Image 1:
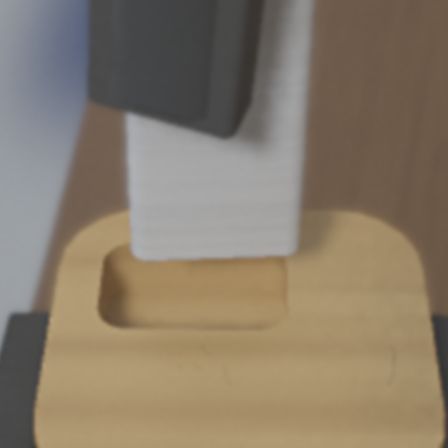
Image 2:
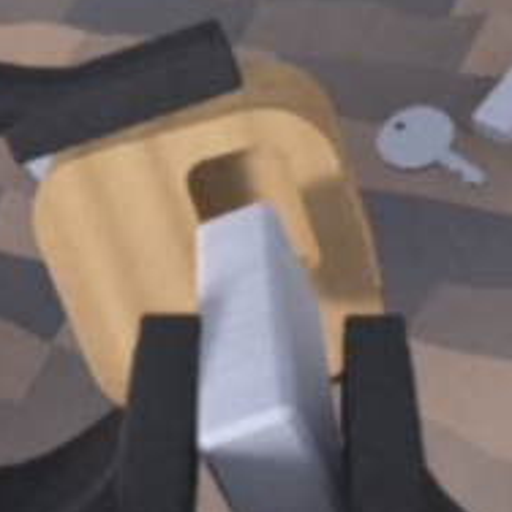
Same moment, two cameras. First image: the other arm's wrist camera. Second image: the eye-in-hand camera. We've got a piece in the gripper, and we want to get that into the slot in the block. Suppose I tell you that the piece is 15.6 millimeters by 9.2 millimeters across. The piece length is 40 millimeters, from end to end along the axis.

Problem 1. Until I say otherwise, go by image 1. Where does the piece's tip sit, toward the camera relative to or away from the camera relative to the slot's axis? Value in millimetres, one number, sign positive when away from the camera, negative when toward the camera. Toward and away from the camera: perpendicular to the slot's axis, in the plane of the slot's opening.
-0.2
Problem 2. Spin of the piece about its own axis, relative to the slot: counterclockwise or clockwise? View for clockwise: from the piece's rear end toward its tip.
counterclockwise
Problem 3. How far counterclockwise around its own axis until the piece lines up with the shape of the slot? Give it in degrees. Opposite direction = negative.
-5
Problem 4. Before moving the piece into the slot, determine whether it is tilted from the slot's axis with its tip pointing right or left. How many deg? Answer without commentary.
left, 1 deg
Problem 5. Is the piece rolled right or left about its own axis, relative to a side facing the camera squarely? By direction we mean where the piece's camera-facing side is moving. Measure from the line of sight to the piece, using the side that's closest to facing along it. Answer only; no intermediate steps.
right
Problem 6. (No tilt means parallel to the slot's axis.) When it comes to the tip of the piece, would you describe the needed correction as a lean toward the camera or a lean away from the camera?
Away
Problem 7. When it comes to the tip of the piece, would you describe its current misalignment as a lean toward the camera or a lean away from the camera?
Toward
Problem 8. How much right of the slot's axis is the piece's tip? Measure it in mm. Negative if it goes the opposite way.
2.0
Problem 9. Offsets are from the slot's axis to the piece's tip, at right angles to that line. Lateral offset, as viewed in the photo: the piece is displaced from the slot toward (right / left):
Right
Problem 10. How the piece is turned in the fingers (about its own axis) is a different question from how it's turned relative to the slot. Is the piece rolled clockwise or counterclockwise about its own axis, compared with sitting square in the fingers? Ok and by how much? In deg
counterclockwise, 22 deg
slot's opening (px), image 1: (193, 284)
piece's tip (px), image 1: (213, 232)
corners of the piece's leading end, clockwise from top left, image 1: (139, 210), (282, 205), (291, 255), (141, 261)
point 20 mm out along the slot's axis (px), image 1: (189, 123)
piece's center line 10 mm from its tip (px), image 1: (214, 147)
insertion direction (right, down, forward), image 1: [-0.01, 0.77, 0.64]
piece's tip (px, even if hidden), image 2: (258, 266)
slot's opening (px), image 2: (254, 222)
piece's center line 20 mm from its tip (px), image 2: (266, 364)
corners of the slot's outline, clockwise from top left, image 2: (179, 166), (281, 138), (326, 275), (228, 301)
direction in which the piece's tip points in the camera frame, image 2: [-0.07, -0.40, 0.91]
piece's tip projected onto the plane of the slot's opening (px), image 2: (258, 237)
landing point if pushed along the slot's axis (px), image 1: (214, 285)
